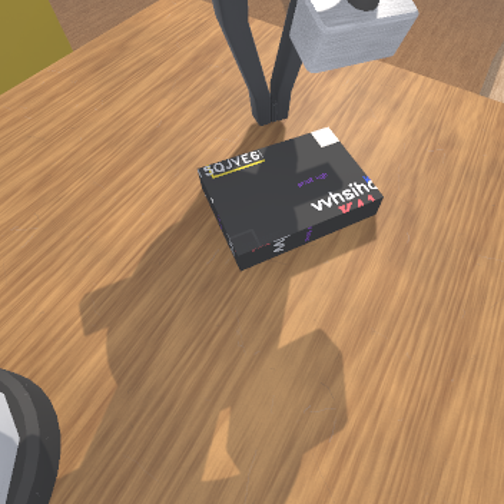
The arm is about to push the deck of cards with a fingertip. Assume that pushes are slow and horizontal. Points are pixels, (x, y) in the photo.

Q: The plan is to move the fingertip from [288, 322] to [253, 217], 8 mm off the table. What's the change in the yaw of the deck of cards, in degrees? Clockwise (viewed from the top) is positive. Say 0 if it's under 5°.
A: 21

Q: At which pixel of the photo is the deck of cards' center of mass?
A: [288, 192]

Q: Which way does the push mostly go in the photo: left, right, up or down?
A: up
